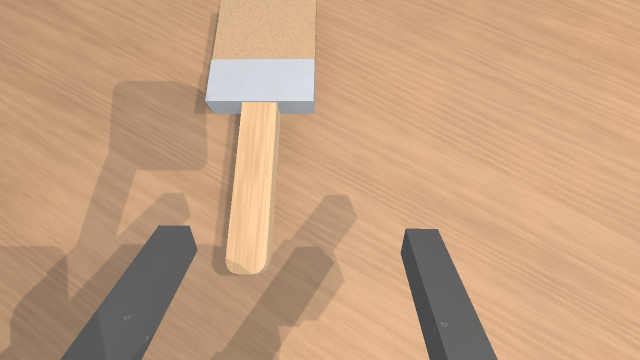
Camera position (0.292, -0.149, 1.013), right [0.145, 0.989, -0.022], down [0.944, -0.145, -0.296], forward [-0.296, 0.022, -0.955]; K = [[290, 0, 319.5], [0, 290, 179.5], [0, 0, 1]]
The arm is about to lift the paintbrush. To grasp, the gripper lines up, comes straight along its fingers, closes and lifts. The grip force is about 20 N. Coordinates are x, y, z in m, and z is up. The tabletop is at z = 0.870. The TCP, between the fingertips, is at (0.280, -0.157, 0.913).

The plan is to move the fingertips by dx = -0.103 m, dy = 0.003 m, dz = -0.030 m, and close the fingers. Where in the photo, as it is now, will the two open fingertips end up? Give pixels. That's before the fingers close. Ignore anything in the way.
(221, 53) and (351, 53)

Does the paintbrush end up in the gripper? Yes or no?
No

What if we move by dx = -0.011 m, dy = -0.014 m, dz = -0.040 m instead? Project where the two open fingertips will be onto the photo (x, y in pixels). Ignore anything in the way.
(202, 226) and (348, 228)

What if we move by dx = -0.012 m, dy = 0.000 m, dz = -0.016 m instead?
(211, 211) and (385, 213)

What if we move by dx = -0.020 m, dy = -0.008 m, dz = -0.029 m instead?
(204, 202) and (359, 204)

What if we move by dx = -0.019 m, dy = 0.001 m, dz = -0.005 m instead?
(202, 188) and (389, 190)

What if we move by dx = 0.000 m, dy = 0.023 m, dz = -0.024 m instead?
(273, 234) and (441, 236)

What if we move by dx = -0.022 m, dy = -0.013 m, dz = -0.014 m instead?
(177, 191) and (349, 192)

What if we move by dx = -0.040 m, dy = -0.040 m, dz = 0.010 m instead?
(66, 134) and (268, 135)

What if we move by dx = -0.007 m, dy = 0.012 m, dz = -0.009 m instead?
(236, 216) and (424, 218)
